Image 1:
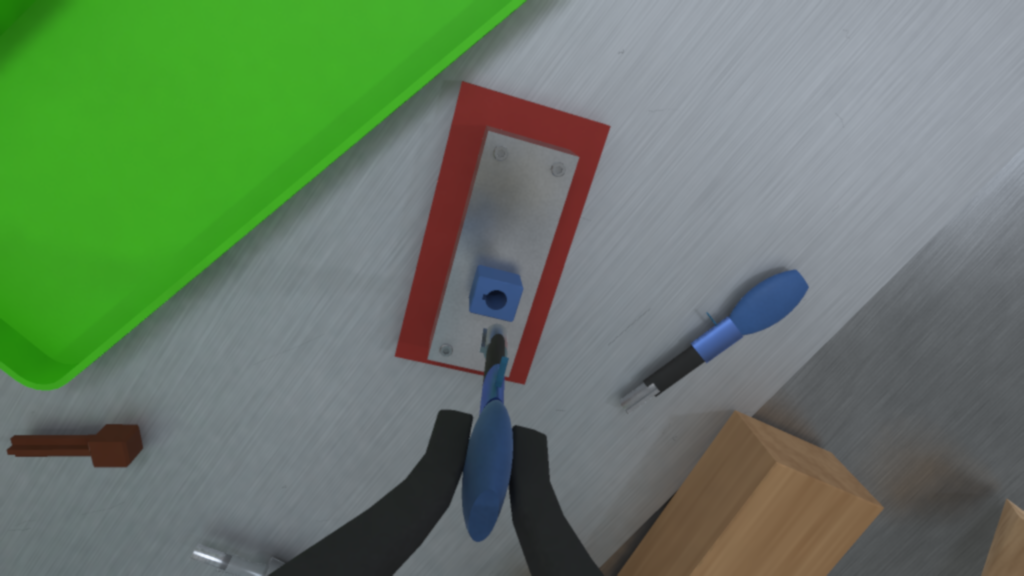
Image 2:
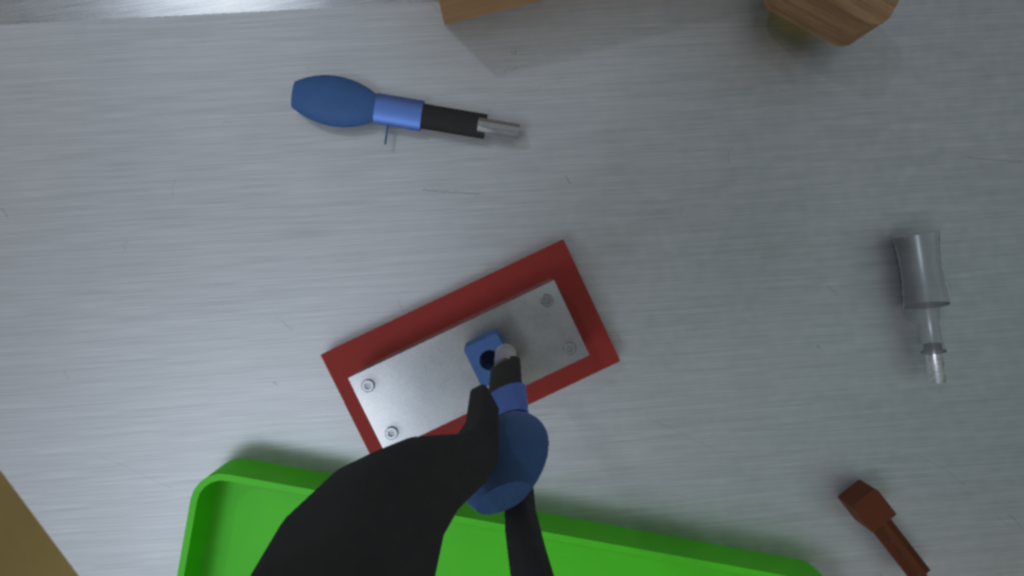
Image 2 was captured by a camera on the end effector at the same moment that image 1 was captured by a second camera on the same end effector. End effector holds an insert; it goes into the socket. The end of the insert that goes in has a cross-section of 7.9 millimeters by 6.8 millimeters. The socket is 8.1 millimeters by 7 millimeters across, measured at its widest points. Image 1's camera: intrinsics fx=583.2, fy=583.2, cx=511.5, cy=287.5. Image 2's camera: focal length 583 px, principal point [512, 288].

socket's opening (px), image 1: [496, 300]
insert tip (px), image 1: [496, 333]
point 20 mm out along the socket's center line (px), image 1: [499, 325]
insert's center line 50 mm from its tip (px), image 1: [491, 407]
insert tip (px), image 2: [505, 353]
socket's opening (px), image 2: [489, 360]
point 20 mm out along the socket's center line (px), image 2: [488, 371]
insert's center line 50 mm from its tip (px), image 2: [504, 412]
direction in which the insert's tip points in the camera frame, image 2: [-0.01, -0.17, 0.99]
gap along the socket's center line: 11.4 mm
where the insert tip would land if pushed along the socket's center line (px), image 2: [505, 348]
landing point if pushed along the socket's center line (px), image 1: [495, 318]
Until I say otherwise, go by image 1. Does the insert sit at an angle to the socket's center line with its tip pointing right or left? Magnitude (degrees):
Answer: right, 4 degrees
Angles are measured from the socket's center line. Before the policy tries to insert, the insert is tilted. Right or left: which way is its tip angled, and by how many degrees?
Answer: Right, 4 degrees
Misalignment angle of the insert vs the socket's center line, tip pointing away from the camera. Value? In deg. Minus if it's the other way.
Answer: 6
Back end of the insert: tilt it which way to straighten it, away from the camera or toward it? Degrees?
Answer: Away from the camera, 6°
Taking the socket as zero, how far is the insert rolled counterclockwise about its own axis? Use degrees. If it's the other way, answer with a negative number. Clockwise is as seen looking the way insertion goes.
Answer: 2
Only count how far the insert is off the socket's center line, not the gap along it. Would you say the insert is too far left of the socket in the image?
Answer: Yes
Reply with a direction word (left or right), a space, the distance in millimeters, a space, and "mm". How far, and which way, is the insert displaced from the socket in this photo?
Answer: left 1.2 mm
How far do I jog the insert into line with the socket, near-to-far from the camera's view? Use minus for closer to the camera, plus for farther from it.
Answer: -6.6 mm
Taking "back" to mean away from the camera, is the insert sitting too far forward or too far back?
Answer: too far back
